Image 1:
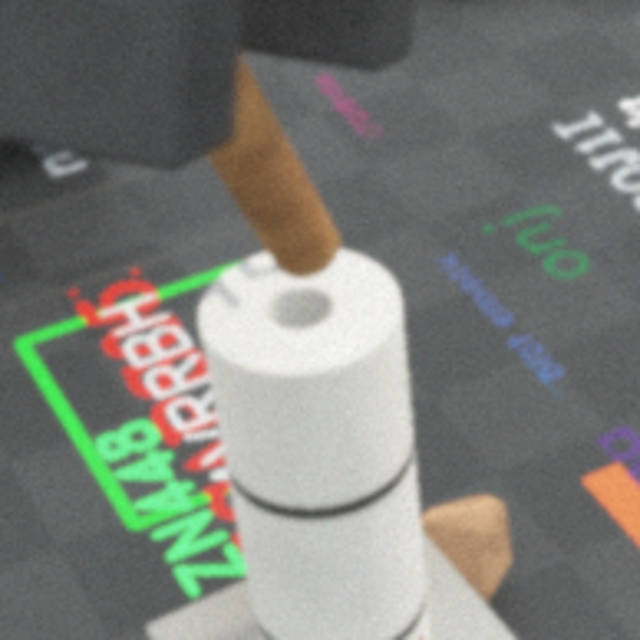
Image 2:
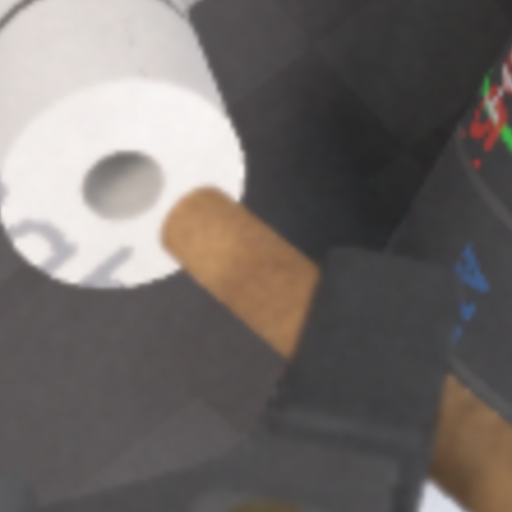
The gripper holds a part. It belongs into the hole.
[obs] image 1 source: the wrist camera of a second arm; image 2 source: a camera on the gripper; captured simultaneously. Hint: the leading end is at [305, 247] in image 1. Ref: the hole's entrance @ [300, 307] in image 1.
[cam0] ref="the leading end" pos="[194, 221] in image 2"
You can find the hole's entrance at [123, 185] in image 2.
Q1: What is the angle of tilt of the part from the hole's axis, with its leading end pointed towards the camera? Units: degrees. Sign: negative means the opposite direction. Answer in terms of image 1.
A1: -23
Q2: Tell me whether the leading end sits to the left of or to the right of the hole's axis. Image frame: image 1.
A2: Right
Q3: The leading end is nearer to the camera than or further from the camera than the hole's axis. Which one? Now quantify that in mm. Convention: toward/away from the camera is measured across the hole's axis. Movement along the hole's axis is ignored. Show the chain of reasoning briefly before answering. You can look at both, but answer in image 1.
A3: Image 1: leading end at [305, 247], hole at [300, 307]
Image 2: leading end at [194, 221], hole at [123, 185]
Let g be the gap along the axis, d the offset away from image 1's camera, and s the offset to the right in image 1
s ≈ 1.1 mm
In image 1 it looks 4.8 mm out along the axis: 0.78 g + 0.63 d = 4.8
In image 2 it looks 3.8 mm across the axis (right is positive): -1.0 d - 0.06 s = 3.8
Solving: g = 9.3 mm, d = -3.9 mm
So: 3.9 mm nearer
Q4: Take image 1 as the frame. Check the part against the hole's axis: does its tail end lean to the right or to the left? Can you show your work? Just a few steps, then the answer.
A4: Leading end at [305, 247]
10 mm back along its center line: [269, 186]
If it were straight, that would be at [292, 144]
The difference has a component of 27.5 px to the left
At about 13.18 px/mm, that's 27.5 / 13.18 = 2.1 mm
Its tail end leans asin(2.1 / 10) = 12° that way, so its leading end points to the right
So: Left
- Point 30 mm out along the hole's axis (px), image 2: [198, 435]
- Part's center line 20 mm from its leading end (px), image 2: [379, 377]
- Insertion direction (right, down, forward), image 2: [-0.37, -0.40, 0.84]
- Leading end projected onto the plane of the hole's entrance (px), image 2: [171, 155]
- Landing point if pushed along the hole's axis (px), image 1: [317, 334]
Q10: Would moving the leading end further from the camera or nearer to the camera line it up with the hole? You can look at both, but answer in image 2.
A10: Further
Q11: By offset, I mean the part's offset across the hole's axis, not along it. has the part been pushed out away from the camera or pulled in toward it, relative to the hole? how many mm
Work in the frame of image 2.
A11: pulled in toward the camera, 1.2 mm
